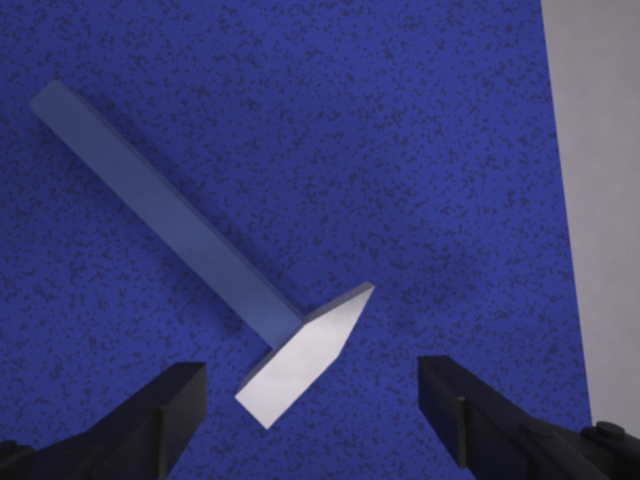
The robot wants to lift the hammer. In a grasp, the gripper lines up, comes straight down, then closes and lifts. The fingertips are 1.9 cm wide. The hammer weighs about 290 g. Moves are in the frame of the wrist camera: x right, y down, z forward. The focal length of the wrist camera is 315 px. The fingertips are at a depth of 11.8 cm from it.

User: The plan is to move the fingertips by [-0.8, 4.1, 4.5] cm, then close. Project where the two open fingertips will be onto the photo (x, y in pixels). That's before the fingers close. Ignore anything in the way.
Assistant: [223, 427] and [376, 422]

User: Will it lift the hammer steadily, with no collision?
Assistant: No.
